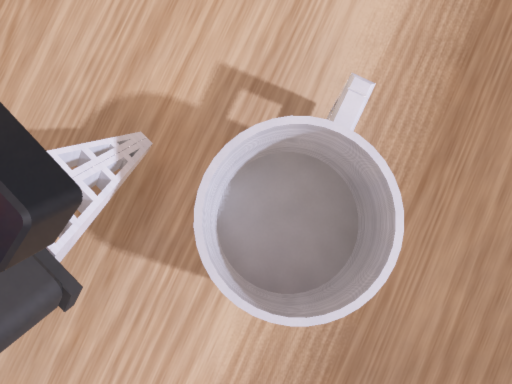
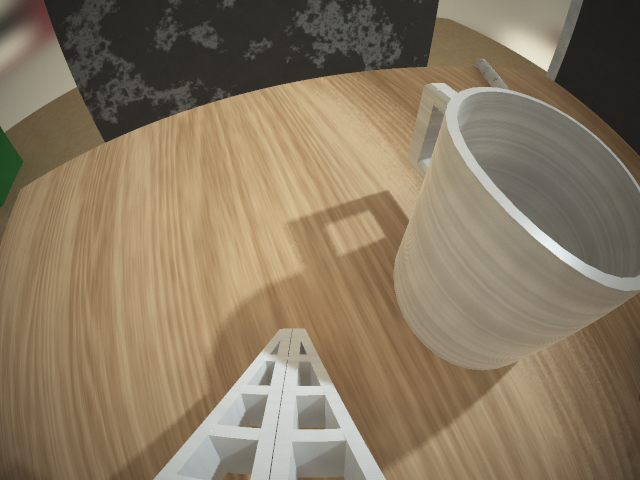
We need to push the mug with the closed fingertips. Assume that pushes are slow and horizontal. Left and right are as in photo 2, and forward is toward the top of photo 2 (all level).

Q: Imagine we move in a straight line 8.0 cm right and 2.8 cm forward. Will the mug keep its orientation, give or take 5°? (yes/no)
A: yes
